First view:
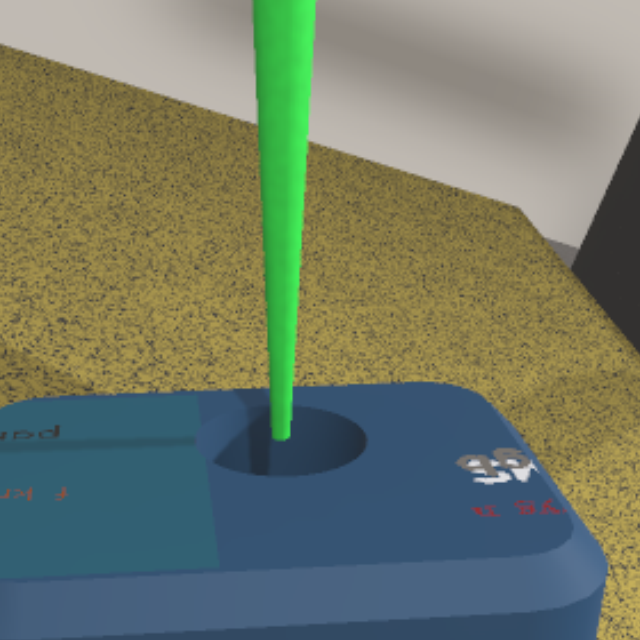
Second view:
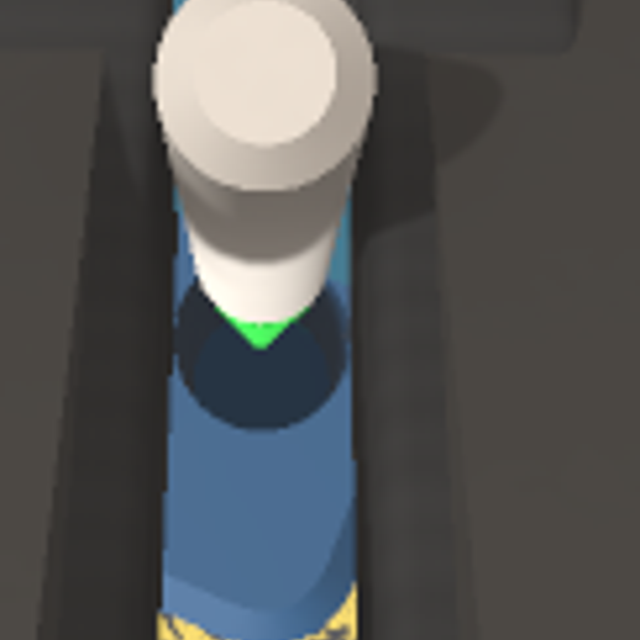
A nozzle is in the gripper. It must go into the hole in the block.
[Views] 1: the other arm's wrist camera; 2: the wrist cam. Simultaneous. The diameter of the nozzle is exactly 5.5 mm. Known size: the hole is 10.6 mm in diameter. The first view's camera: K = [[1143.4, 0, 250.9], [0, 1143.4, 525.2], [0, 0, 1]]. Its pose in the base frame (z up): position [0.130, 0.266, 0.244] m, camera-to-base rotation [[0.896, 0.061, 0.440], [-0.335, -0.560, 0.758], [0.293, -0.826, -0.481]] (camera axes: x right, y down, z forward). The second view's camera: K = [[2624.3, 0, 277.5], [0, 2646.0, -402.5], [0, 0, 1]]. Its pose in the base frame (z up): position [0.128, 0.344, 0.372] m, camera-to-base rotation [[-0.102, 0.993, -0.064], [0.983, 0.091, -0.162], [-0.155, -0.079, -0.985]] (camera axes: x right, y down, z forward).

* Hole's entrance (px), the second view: [261, 338]
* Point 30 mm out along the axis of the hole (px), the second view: [262, 295]
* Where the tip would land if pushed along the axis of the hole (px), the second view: [261, 338]
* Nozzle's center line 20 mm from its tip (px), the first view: [283, 89]
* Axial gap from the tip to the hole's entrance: 0.1 mm
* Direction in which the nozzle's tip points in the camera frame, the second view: [-0.01, 0.33, 0.94]
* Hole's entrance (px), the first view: [280, 438]
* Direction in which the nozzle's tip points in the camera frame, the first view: [0.01, 0.88, 0.48]
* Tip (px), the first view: [280, 436]
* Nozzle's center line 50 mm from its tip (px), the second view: [262, 255]
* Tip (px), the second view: [261, 338]
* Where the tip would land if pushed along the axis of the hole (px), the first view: [280, 438]

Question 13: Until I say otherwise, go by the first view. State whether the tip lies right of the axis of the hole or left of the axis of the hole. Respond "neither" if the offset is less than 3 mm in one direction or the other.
neither
